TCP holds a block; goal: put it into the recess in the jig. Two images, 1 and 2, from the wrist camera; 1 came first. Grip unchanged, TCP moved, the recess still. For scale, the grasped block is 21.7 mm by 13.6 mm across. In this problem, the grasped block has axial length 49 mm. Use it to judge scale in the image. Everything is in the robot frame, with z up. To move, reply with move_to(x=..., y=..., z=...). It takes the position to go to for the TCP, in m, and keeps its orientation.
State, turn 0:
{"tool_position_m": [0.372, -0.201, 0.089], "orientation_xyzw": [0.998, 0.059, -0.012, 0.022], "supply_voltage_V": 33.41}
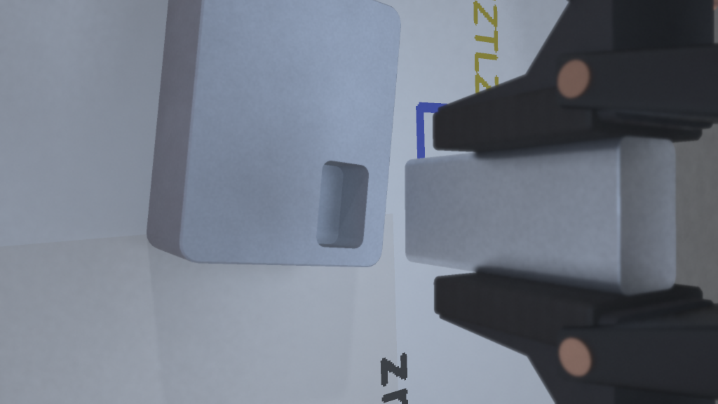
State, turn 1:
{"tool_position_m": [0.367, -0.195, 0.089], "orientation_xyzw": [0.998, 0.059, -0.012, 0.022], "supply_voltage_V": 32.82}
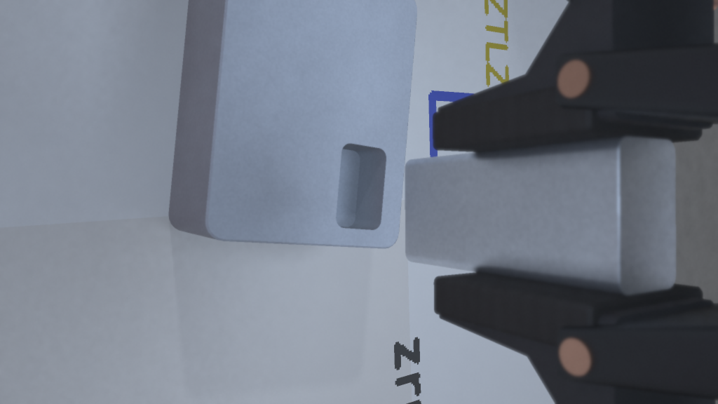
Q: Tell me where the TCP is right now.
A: [0.367, -0.195, 0.089]
